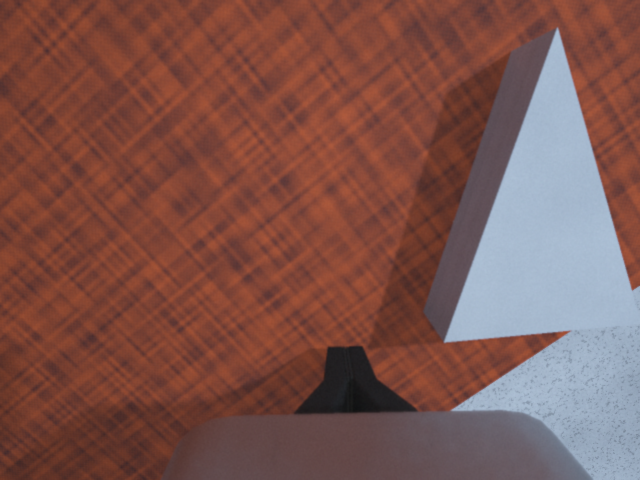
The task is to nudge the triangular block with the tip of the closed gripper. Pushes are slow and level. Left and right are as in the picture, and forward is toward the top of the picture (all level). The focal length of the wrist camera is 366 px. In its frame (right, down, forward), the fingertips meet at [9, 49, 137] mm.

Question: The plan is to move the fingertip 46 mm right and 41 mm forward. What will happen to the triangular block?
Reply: It slides, and turns counterclockwise by about 15° (seen from above).
